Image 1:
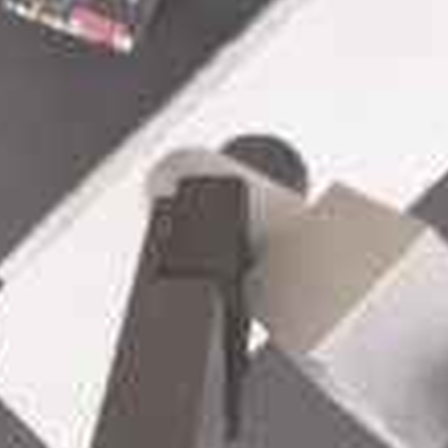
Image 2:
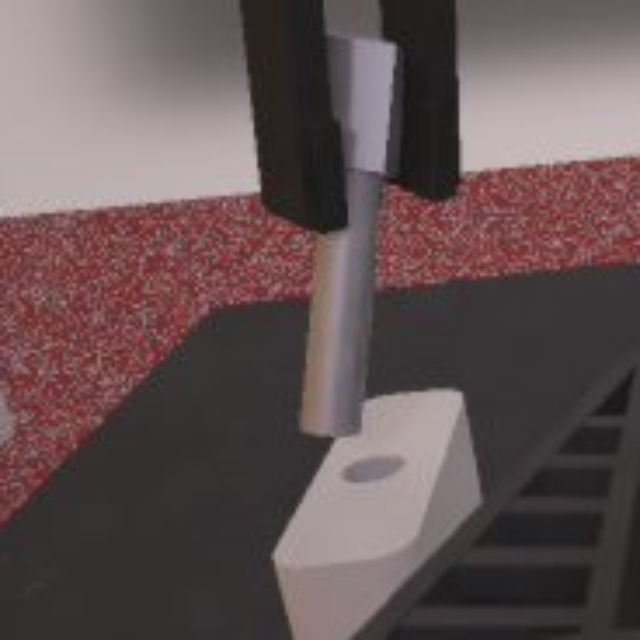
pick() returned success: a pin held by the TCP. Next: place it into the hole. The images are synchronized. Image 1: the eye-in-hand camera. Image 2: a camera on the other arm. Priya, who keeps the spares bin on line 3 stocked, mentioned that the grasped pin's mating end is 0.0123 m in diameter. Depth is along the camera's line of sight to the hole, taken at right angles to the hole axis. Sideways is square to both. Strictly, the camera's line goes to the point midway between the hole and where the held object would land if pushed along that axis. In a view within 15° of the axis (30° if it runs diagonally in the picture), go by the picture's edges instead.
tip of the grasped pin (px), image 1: [190, 194]
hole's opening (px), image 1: [257, 184]
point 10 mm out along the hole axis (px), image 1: [253, 196]
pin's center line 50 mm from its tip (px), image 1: [312, 274]
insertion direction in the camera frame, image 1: [0.00, -0.07, 1.00]
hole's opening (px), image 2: [373, 468]
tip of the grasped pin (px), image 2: [330, 430]
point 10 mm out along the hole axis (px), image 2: [364, 427]
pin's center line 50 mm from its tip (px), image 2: [351, 198]
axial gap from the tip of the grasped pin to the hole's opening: 12.3 mm
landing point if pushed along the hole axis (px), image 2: [342, 481]
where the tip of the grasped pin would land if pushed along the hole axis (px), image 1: [197, 179]

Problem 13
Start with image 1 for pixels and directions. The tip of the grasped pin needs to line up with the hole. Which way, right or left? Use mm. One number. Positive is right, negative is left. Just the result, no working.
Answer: 7.7

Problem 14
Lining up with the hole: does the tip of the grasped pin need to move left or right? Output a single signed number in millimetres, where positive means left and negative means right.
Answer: -7.7

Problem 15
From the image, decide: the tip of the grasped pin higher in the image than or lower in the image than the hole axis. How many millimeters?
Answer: higher, 0.7 mm

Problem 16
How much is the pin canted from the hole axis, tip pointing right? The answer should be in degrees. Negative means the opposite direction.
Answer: -19
